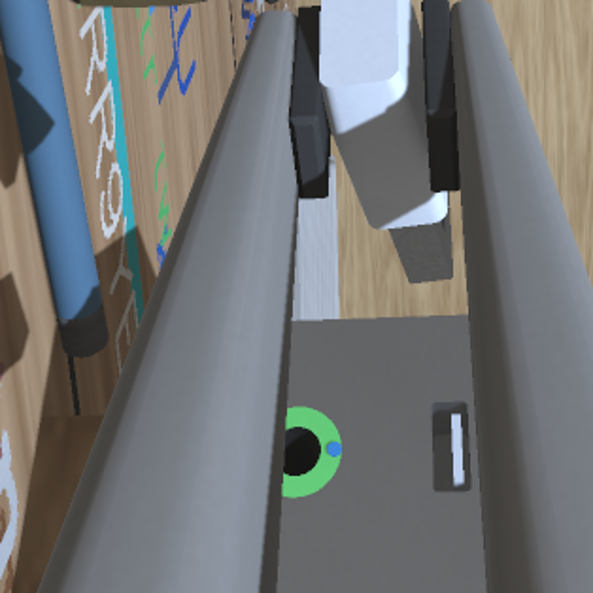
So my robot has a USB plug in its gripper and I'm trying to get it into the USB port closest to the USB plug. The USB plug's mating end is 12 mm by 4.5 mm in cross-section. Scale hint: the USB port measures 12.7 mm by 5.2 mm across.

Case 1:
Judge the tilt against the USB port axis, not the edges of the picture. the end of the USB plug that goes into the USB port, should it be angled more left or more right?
left

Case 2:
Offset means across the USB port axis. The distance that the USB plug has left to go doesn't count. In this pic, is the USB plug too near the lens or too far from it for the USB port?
Too near

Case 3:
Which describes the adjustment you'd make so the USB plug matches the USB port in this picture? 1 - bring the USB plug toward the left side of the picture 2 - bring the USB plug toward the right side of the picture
2

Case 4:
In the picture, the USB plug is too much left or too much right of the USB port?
Too much left

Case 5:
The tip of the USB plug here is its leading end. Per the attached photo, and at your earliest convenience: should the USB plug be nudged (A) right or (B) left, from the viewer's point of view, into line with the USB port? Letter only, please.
A
